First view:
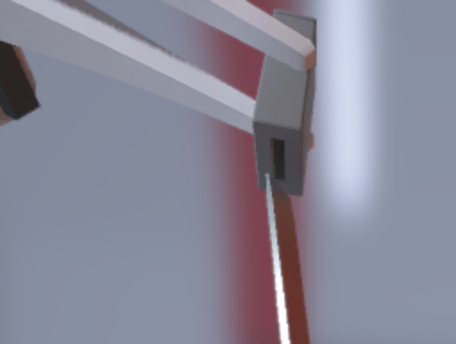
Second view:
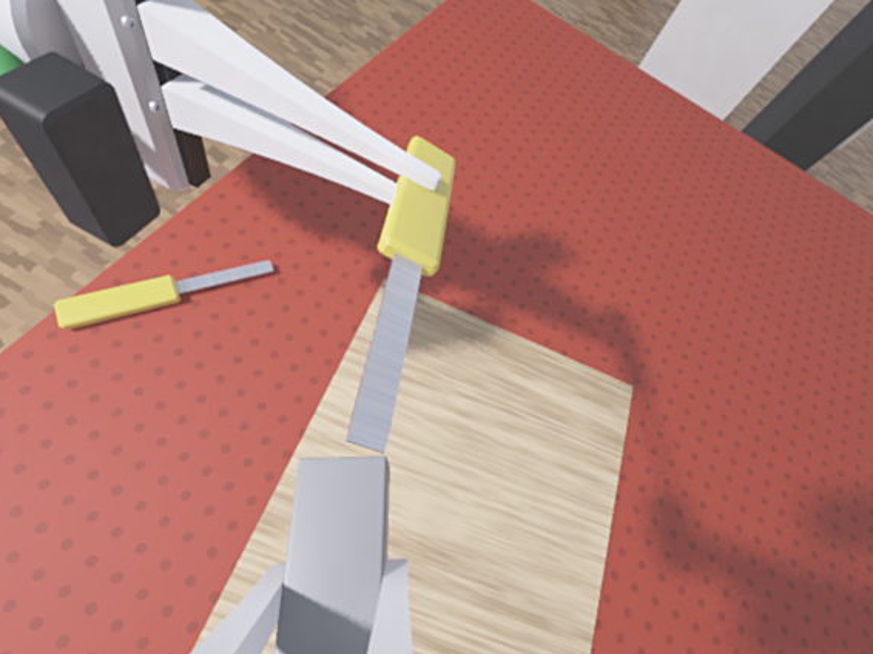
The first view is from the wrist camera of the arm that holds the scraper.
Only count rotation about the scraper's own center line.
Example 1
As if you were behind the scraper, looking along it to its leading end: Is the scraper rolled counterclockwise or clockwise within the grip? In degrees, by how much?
15° counterclockwise
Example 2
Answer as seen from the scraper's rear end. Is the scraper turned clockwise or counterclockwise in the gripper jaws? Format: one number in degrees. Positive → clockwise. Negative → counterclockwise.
-15
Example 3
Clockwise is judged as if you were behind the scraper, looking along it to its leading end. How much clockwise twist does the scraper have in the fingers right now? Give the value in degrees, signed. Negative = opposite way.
-15
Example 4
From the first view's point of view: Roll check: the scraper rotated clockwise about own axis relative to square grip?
no
